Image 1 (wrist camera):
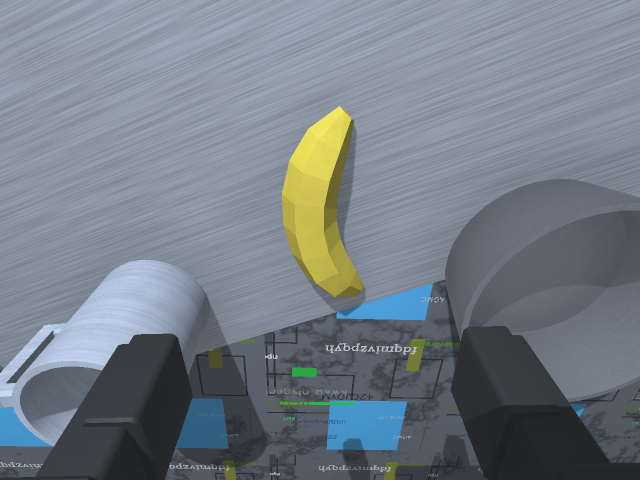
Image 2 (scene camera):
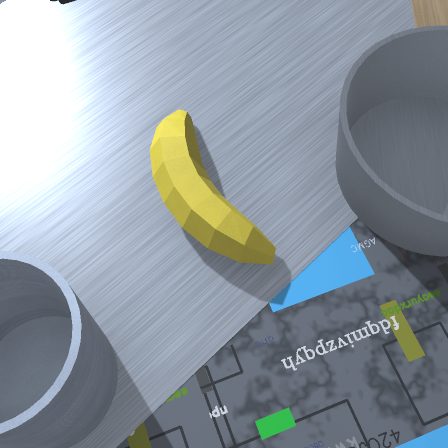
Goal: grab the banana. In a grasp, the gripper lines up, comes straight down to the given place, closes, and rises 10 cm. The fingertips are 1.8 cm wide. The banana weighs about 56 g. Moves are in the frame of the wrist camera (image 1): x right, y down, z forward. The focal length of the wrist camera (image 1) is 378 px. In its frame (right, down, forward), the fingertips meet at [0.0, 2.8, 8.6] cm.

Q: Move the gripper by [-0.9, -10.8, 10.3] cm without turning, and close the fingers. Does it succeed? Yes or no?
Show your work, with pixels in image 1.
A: Open fingertips: [241, 80] and [363, 78]
Their height above the table: 0.7 cm
Way in: clear.
Between the pads: nothing. They close 0.6 cm to the side of it.
Answer: No

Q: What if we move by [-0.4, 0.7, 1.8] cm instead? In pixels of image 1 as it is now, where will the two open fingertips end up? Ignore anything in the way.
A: [195, 369] and [418, 364]

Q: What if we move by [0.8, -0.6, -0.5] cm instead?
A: [213, 347] and [501, 340]
